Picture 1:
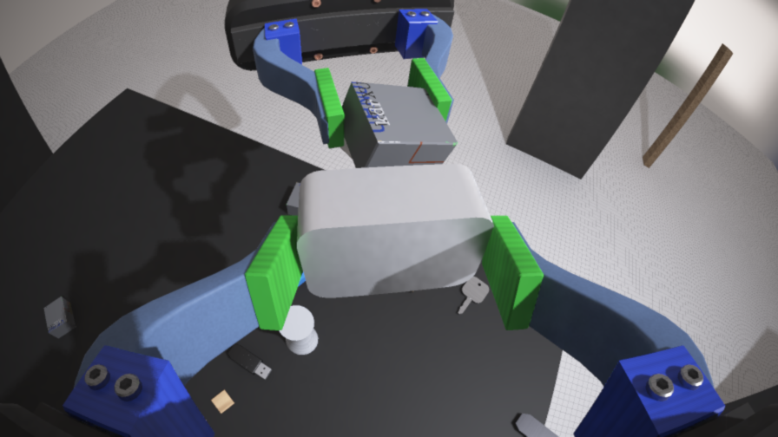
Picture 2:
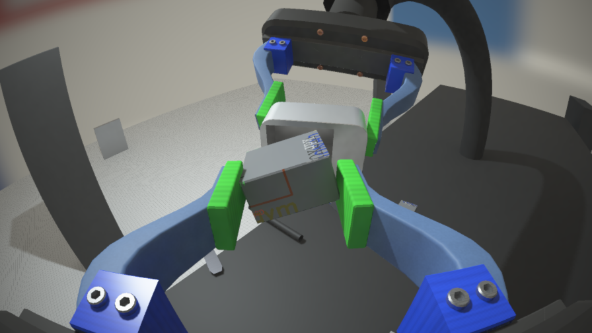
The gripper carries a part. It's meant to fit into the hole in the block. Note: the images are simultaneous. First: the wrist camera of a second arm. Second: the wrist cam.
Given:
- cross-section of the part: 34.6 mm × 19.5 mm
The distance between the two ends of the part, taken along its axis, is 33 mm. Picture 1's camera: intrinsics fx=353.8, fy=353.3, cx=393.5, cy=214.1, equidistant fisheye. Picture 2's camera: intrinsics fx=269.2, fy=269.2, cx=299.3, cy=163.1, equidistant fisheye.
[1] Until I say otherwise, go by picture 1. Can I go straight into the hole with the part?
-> No. Tilt the part's rear end 9 degrees to the right and 16 degrees away from the viewer, pivoting on its leading end. Turn it 17 degrees clockwise, as seen from its rear end. Shift the part 3.8 mm to the left. Then slide it straight in.

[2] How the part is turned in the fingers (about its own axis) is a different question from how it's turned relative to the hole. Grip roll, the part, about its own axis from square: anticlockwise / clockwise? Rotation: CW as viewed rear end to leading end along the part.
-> Anticlockwise
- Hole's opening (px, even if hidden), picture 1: [408, 196]
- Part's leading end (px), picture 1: [410, 160]
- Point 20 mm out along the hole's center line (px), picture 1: [399, 158]
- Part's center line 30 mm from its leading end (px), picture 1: [383, 106]
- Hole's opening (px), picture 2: [299, 143]
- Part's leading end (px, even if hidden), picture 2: [287, 158]
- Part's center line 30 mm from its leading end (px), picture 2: [290, 188]
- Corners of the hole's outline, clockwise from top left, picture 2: [265, 124], [334, 129], [331, 162], [268, 157]
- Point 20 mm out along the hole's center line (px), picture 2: [293, 165]
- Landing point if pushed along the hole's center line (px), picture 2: [292, 141]
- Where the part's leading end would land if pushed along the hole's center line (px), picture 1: [419, 192]
